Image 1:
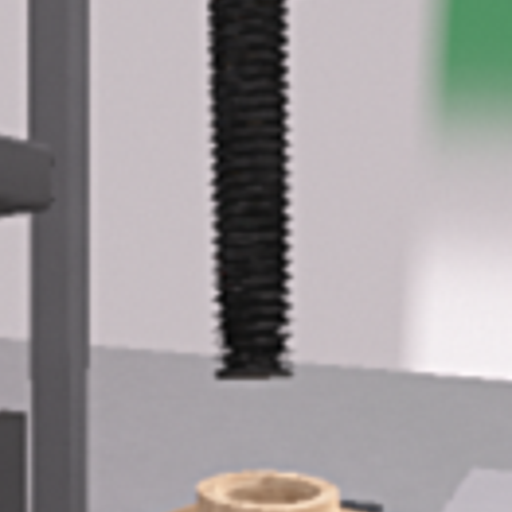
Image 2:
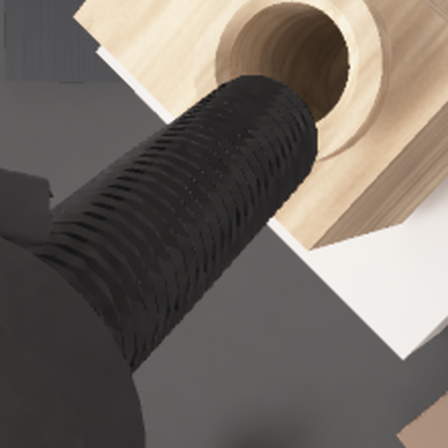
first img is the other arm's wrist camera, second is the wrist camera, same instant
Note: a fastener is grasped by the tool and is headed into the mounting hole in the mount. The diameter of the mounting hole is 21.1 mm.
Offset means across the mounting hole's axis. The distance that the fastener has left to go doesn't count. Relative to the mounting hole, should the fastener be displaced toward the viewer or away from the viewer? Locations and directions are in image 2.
Away from the viewer
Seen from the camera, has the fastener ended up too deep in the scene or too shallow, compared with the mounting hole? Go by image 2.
Too shallow
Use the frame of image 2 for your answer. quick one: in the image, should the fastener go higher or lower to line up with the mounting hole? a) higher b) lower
a
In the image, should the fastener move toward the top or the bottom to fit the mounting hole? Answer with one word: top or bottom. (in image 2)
top
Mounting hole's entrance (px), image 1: (267,489)
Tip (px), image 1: (253,378)
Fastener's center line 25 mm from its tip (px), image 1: (252,273)
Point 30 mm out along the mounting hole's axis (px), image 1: (272,364)
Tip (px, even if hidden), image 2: (257,137)
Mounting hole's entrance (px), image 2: (285,66)
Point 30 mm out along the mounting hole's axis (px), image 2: (231,57)
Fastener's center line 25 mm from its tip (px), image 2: (209,181)
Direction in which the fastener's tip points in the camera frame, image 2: [0.31, -0.43, 0.85]
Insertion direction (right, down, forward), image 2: [0.33, -0.21, 0.92]
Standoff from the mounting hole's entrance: 2.44 cm
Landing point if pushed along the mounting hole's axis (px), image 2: (298,137)
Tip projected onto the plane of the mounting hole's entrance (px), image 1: (251,476)
